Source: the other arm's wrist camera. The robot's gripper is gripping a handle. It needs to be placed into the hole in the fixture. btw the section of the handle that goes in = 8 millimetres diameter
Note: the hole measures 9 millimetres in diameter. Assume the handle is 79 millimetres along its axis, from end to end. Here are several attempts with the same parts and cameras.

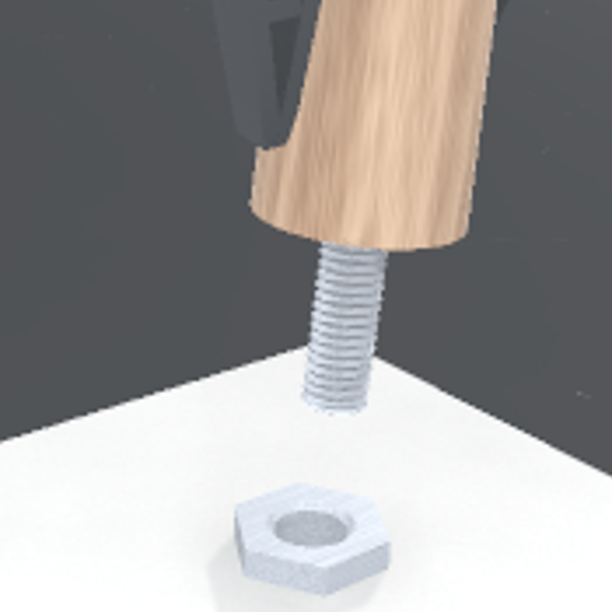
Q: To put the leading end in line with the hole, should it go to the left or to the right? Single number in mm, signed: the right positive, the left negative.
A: -2

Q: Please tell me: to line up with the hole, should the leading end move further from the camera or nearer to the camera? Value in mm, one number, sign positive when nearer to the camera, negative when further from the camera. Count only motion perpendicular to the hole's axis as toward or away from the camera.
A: +3

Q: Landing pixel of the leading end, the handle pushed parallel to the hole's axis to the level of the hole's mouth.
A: (328, 509)

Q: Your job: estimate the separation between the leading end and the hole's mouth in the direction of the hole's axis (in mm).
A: 15 mm

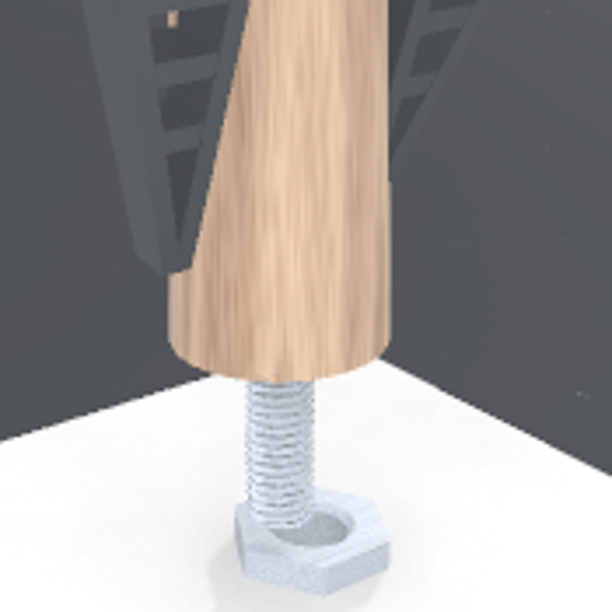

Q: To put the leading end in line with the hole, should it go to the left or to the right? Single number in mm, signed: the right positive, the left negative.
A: +4

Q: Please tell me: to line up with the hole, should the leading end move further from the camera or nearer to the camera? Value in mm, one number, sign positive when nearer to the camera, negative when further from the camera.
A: -3

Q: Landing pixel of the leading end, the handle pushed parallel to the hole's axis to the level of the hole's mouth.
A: (279, 534)

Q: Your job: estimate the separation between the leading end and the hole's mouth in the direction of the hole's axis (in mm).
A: 3 mm

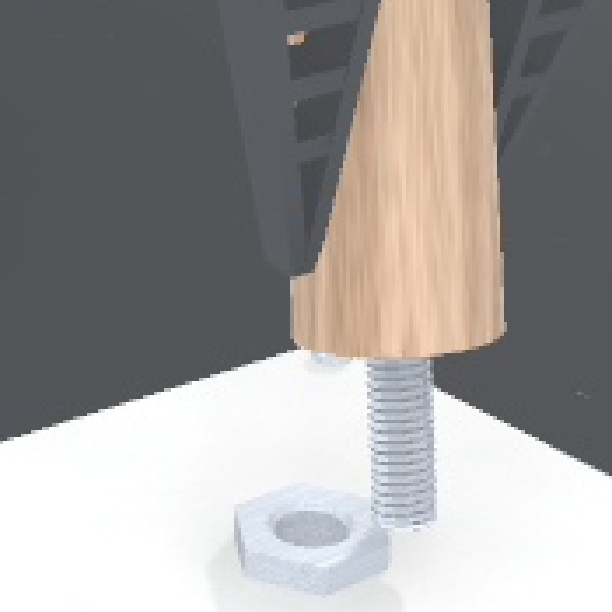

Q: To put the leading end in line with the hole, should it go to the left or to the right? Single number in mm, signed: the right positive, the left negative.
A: -11

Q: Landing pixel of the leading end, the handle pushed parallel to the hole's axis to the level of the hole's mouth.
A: (404, 529)

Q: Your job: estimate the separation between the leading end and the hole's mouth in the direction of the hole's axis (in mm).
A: 1 mm

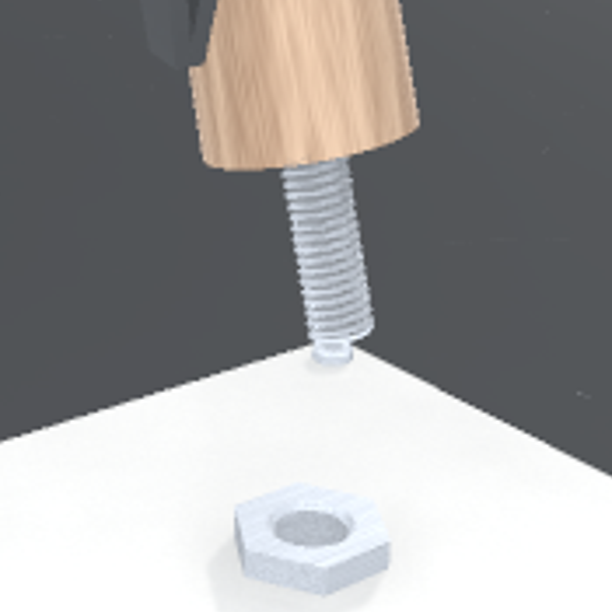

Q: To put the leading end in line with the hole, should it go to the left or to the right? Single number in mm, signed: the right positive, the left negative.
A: -3

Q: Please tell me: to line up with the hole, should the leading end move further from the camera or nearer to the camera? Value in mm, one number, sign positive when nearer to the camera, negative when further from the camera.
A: +6

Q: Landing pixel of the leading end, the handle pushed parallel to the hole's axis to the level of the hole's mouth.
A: (333, 501)

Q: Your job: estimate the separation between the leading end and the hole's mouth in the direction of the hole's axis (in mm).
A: 23 mm

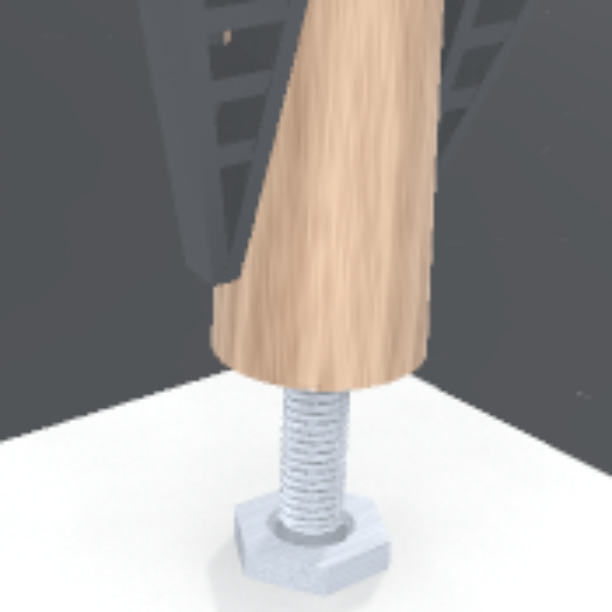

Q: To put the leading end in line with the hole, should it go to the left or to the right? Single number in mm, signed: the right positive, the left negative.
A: 0

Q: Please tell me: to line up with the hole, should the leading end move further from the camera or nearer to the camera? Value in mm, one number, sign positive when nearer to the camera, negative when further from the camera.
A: 0

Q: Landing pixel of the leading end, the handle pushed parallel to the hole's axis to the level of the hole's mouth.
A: (311, 523)

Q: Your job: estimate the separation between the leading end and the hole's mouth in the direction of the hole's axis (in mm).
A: 1 mm

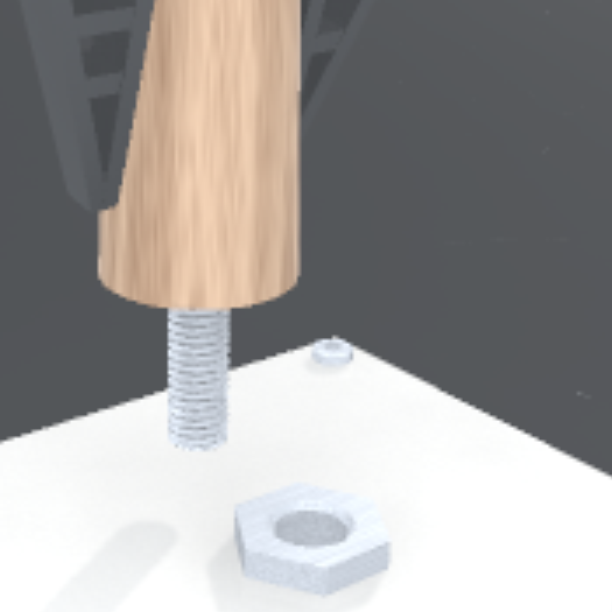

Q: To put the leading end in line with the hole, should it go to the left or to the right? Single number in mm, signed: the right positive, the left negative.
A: +14

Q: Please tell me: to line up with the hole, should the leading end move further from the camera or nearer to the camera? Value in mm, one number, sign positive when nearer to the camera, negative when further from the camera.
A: +16

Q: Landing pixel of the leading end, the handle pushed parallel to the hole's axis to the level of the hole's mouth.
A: (197, 457)

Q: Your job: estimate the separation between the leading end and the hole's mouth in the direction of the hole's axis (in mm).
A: 3 mm

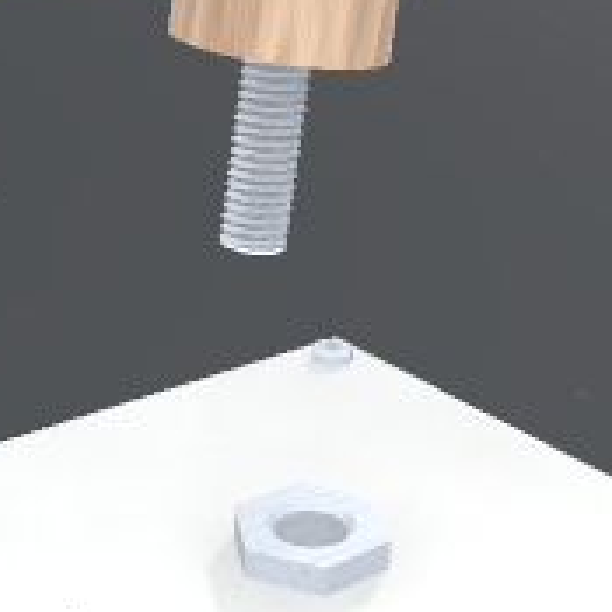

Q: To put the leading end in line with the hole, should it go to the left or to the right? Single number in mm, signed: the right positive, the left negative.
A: +8

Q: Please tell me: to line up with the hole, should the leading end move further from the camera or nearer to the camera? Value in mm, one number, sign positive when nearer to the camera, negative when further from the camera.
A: +7

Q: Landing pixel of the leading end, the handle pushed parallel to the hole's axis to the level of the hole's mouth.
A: (246, 490)

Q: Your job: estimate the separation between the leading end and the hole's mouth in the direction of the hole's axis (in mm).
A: 33 mm

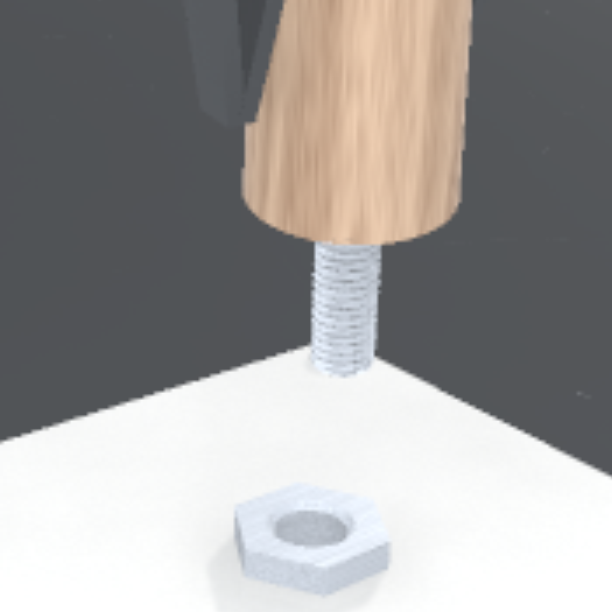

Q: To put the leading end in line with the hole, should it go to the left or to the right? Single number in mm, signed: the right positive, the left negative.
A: -3

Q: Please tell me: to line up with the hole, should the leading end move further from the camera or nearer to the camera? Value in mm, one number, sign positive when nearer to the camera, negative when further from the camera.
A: +11

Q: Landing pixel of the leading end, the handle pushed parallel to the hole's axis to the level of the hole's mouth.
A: (335, 479)

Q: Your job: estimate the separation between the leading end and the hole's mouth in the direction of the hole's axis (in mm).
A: 17 mm
